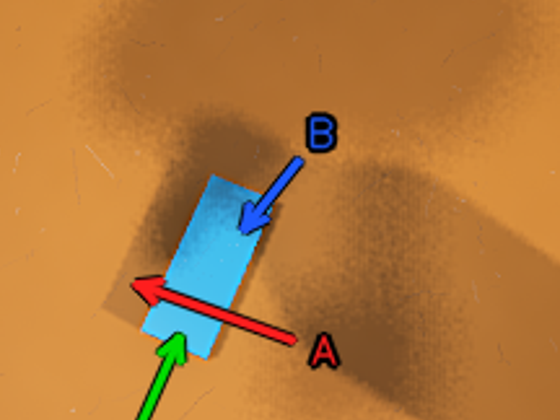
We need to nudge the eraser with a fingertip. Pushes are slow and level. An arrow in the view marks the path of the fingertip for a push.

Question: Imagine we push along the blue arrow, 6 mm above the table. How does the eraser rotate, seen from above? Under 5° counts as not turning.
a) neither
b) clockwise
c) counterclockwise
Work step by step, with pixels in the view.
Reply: The push goes from [298, 161] to [244, 228].
In the view, it goes mostly down.
The center of mass is at [209, 267].
The push's line passes through the center of mass.
Pushing down, through the center of mass, slides it with almost no turn.
Answer: a
